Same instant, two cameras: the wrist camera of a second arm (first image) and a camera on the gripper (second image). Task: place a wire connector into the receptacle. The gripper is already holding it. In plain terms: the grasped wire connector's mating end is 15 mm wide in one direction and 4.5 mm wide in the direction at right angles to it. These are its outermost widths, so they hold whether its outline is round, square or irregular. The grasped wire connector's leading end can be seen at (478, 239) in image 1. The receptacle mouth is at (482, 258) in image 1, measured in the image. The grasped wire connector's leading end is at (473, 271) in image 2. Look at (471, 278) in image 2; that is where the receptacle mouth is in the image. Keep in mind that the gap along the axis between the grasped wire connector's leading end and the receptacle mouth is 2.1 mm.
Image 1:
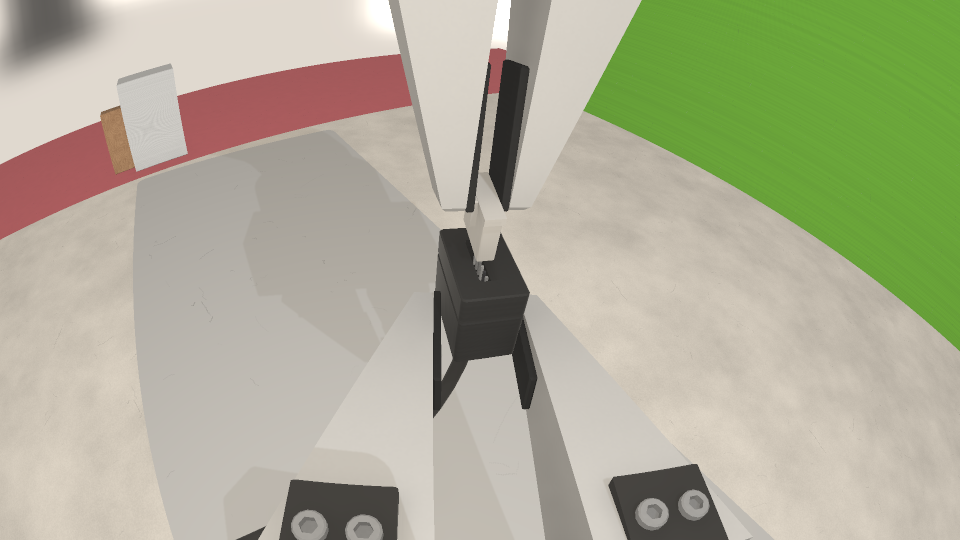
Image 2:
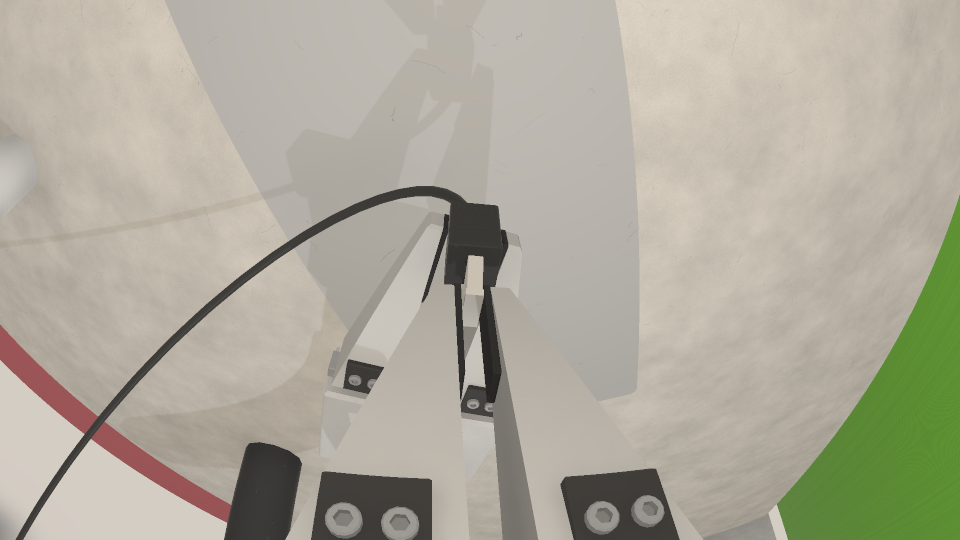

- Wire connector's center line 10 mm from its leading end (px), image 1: (483, 210)
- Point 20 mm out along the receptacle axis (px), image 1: (493, 189)
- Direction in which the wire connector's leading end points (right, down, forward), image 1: [-0.13, 0.63, 0.76]
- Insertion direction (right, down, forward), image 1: [-0.12, 0.75, 0.66]
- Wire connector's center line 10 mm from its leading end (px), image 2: (472, 297)
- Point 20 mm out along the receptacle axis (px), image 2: (471, 327)
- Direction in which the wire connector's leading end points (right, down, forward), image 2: [0.02, -0.78, 0.63]
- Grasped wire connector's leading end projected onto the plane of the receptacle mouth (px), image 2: (473, 266)
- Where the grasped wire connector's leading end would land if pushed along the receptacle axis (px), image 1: (477, 245)
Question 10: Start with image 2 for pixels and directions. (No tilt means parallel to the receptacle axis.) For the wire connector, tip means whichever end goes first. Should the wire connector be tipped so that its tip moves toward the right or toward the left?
Its tip should move toward the left.
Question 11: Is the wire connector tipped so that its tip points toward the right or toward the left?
Its tip points toward the right.
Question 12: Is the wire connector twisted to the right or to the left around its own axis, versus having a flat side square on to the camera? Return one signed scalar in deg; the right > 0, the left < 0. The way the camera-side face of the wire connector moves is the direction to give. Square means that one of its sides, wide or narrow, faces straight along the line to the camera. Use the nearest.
5
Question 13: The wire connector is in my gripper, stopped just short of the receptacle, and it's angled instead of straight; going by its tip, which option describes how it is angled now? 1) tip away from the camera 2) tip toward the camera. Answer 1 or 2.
2
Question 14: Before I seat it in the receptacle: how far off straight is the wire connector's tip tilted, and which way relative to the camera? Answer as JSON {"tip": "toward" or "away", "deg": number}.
{"tip": "toward", "deg": 8}
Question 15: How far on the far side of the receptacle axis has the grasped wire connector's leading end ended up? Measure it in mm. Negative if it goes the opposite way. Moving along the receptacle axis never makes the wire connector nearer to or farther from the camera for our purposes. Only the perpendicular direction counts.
-5
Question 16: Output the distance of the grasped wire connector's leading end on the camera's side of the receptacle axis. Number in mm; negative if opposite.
5
